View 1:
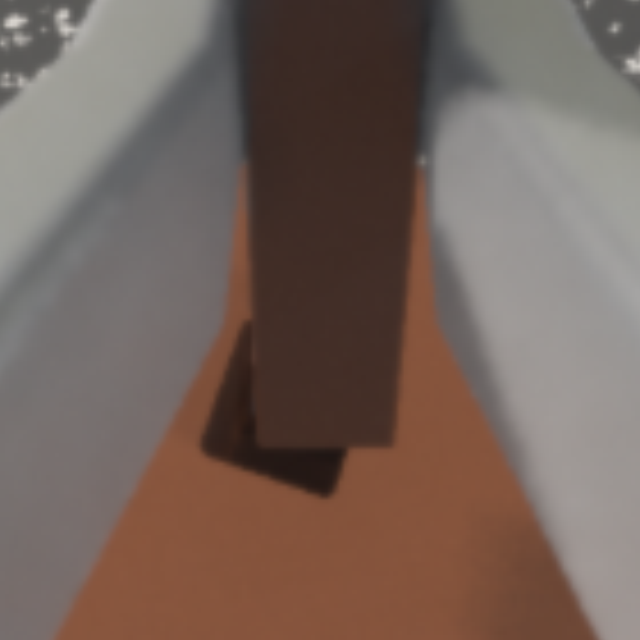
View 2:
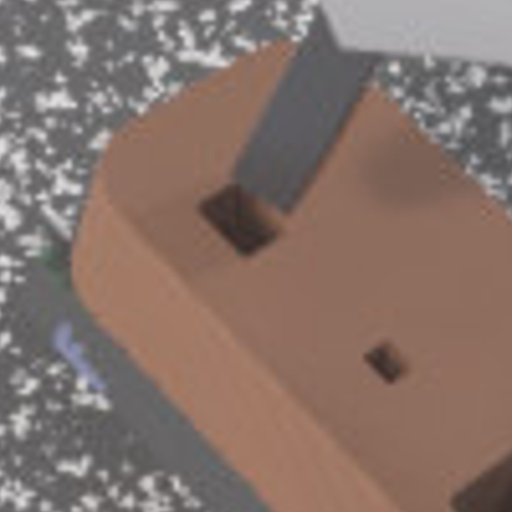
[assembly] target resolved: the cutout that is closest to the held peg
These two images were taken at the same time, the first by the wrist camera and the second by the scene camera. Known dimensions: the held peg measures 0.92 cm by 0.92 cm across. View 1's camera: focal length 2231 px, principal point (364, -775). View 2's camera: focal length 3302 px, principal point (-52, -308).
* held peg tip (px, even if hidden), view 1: (326, 376)
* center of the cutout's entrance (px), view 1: (287, 405)
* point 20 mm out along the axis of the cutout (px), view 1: (296, 263)
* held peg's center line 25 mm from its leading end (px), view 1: (329, 227)
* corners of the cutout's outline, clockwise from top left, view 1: (244, 315), (375, 360), (332, 501), (195, 452)
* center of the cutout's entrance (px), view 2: (246, 216)
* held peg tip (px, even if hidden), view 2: (274, 175)
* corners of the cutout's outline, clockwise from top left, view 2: (193, 206), (248, 172), (300, 225), (244, 260)
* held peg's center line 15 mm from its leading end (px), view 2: (309, 111)
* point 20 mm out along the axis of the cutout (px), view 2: (280, 119)
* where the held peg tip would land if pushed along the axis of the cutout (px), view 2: (262, 207)
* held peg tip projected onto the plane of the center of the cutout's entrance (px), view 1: (322, 421)
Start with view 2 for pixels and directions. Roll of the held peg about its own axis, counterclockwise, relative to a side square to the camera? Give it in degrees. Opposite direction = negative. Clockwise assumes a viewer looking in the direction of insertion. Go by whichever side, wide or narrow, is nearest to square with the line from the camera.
-6
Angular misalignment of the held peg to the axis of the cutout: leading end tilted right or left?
left
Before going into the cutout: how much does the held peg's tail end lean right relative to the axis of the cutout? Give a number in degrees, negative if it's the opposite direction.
5
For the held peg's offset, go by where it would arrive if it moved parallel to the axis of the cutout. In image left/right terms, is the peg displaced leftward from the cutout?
No
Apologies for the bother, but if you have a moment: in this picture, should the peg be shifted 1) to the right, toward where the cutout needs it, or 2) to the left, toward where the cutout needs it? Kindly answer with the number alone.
2
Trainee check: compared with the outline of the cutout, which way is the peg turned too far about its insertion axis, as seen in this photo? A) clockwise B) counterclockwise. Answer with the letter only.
B
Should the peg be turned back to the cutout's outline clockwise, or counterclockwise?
clockwise
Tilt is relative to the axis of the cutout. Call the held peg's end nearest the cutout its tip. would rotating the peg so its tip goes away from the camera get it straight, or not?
no
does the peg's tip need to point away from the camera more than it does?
no
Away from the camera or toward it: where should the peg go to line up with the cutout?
Toward it
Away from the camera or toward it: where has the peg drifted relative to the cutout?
Away from it
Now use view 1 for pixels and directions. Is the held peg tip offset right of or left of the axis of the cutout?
right
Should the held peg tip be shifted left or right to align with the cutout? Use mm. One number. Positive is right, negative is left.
-3
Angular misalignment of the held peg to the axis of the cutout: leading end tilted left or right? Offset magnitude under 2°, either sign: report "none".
none
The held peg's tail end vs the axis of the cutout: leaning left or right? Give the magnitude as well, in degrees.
1° left
